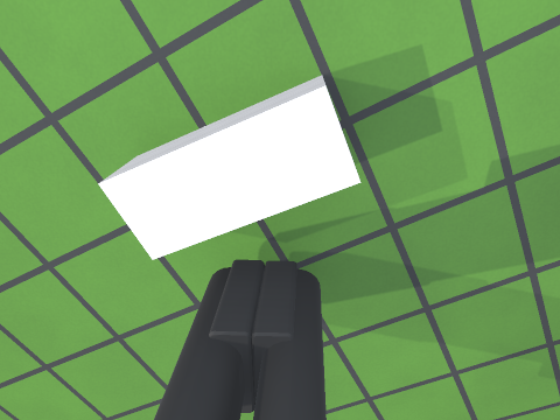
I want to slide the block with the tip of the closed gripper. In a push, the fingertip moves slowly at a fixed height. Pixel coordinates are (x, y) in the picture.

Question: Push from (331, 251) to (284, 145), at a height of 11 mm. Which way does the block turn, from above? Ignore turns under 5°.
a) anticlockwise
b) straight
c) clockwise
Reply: a
